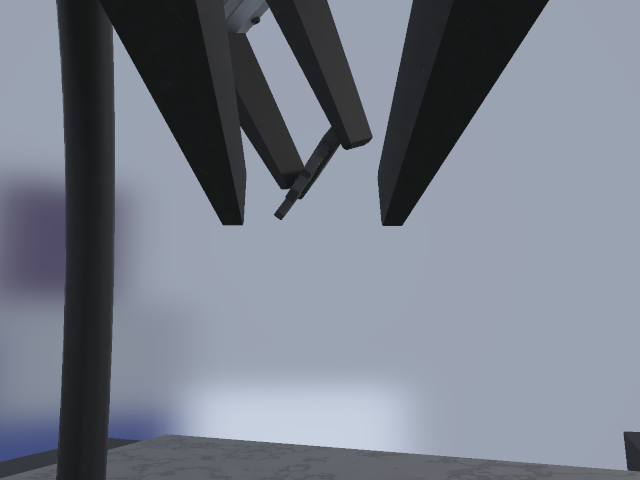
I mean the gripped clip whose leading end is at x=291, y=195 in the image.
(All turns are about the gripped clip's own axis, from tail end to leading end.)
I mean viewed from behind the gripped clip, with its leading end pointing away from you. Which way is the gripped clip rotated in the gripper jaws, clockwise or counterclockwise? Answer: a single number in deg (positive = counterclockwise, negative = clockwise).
-18
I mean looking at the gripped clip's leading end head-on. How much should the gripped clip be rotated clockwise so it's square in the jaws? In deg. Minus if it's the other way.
18
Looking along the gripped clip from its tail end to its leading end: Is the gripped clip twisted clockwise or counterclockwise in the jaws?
Clockwise
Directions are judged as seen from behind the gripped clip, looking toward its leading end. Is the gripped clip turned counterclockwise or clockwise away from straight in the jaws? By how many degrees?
Clockwise, 18 deg
